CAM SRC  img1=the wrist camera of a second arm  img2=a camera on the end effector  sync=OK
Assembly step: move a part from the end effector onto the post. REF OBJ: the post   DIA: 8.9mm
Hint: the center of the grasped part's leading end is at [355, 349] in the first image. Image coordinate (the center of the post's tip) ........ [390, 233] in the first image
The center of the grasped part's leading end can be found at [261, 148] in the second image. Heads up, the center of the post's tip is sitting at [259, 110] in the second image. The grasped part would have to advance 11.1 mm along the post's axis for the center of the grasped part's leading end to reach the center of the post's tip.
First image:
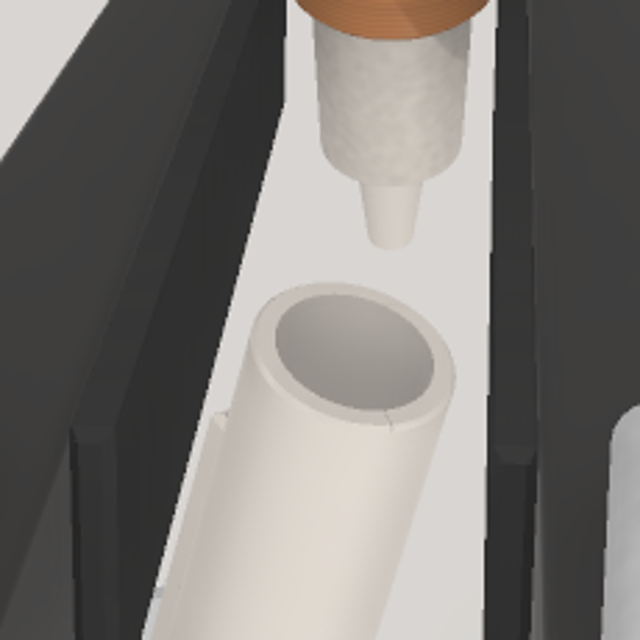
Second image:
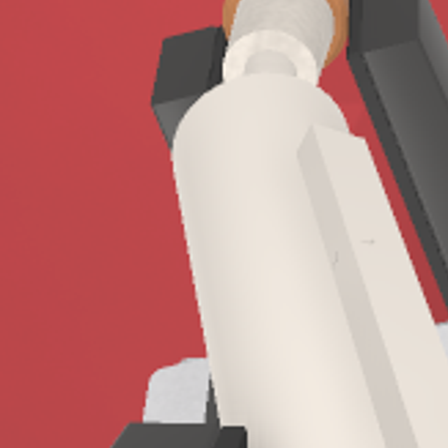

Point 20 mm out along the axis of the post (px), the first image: [389, 481]
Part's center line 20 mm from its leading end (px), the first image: [280, 602]
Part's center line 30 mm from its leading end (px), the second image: [331, 408]
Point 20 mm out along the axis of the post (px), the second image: [222, 238]
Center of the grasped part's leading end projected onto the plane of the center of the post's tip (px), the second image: [279, 83]
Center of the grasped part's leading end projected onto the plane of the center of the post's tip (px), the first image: [354, 209]
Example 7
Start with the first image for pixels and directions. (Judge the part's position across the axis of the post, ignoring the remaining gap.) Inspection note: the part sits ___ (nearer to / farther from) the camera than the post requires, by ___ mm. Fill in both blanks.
Farther from, 2 mm
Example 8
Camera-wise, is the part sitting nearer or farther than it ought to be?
farther
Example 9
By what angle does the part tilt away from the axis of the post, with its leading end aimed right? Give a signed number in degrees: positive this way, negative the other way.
14.0
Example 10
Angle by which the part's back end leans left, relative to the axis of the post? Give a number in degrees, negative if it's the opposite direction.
14.0
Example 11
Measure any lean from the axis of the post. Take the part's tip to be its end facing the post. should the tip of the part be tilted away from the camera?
no
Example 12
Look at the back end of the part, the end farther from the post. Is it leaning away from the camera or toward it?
Toward it
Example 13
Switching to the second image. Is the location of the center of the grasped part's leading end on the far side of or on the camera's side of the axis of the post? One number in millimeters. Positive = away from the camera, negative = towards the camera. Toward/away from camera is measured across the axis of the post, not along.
-3
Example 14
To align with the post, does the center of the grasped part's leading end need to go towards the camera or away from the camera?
Away
